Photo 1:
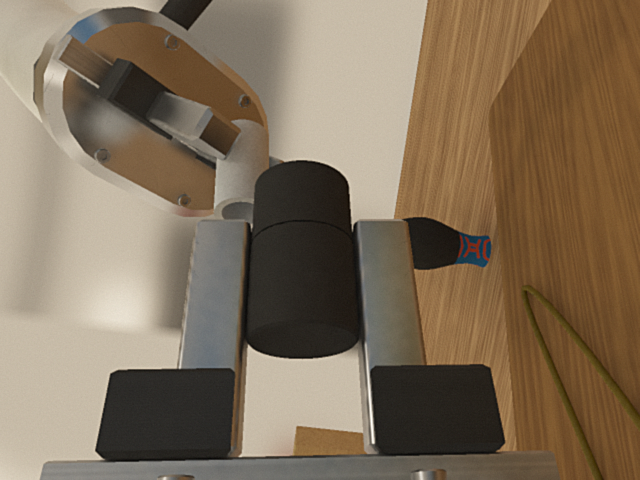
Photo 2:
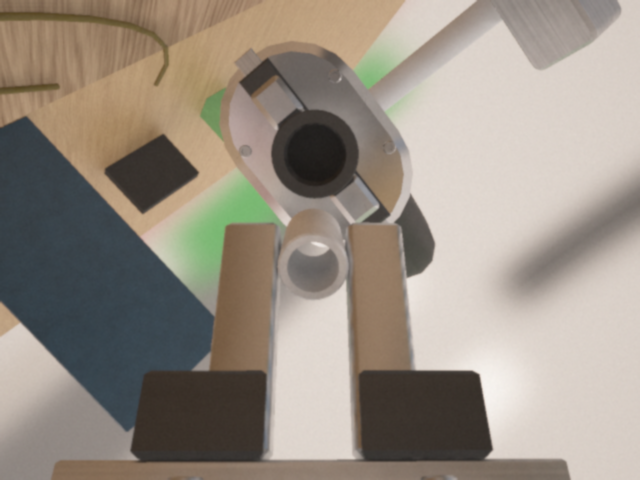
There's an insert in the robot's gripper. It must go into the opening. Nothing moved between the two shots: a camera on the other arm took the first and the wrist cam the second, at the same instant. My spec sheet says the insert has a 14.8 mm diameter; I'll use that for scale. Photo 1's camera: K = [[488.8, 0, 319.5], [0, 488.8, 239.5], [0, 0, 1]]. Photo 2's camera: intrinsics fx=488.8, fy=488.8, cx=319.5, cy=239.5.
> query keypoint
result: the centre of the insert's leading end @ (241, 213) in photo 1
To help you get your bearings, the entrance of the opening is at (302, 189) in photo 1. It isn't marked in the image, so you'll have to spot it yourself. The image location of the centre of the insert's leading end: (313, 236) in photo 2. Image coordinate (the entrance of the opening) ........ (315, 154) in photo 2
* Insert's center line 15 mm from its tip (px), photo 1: (243, 170)
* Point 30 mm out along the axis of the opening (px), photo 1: (301, 101)
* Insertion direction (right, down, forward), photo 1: [0.02, 0.86, -0.51]
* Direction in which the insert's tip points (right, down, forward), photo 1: [0.06, 0.85, -0.52]
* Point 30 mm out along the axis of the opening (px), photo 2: (313, 159)
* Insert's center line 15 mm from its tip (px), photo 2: (313, 251)
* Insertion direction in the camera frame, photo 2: [0.00, -0.20, 0.98]
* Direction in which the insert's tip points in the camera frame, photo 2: [-0.01, -0.24, 0.97]
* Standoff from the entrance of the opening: 2 mm
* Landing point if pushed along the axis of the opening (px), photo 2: (313, 234)
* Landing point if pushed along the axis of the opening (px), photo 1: (241, 220)
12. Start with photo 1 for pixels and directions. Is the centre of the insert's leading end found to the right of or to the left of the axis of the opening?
Left
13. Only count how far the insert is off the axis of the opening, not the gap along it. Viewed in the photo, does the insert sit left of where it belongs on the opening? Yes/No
Yes
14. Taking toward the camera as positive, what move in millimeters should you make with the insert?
15 mm
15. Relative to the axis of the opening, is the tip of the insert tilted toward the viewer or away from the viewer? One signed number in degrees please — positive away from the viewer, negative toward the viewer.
-1
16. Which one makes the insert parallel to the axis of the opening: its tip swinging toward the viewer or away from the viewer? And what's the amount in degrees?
Away, 1 degree
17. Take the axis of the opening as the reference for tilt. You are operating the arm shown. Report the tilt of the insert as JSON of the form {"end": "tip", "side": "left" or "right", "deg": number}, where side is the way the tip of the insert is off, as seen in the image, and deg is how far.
{"end": "tip", "side": "right", "deg": 2}
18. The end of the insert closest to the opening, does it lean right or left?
It leans right.
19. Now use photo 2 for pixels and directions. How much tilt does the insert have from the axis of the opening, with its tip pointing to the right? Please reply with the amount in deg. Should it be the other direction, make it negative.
-1
